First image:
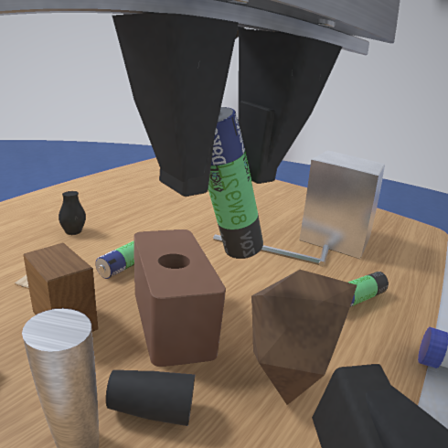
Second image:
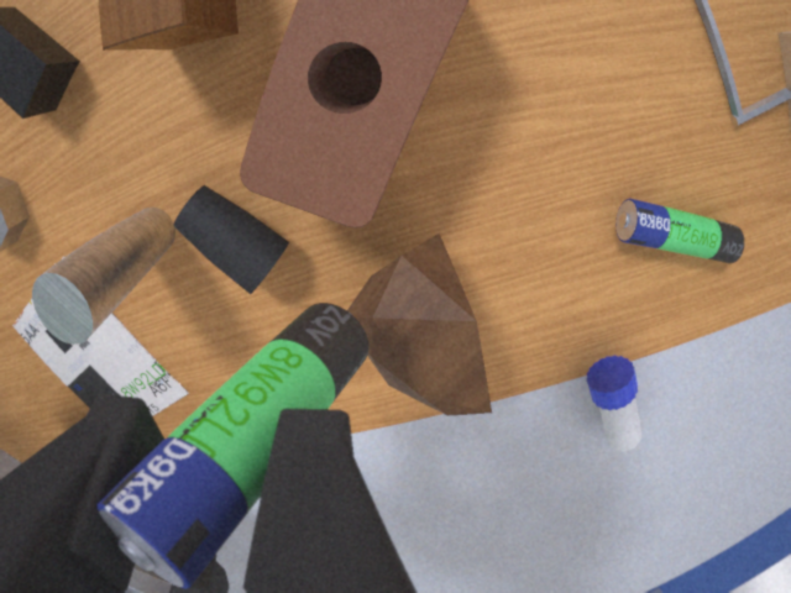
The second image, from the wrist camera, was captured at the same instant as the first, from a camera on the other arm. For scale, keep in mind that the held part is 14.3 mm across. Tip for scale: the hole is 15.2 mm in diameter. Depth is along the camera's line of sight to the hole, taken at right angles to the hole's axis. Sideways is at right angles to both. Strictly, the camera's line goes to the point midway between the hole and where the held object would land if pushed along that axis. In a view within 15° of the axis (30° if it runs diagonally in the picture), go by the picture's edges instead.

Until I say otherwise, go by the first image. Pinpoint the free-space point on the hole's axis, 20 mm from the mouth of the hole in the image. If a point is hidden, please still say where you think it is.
(175, 221)
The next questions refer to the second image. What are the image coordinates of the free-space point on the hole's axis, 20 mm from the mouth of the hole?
(330, 79)
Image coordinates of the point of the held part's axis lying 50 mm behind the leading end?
(139, 550)
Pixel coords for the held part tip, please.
(334, 336)
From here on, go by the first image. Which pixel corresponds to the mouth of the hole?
(174, 261)
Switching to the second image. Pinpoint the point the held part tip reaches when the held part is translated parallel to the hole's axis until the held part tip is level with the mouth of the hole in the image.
(347, 274)
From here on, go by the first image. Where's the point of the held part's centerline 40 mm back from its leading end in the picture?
(219, 145)
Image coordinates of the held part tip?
(244, 246)
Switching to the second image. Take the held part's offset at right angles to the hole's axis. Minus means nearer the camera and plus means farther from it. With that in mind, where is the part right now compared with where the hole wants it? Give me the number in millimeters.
+40.5 mm
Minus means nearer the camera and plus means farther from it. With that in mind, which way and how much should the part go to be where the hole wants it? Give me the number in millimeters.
-40.5 mm
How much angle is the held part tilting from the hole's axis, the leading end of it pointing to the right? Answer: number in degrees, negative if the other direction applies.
19
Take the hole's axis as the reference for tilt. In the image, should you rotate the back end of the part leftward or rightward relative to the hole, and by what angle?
Rightward, 19°
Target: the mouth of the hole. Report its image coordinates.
(344, 77)
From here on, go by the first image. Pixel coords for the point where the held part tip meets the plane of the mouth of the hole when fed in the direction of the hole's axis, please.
(236, 307)
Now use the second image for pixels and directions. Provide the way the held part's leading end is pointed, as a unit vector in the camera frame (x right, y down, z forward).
[0.36, -0.44, 0.82]
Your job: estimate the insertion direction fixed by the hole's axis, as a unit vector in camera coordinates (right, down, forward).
[0.00, -0.48, 0.88]
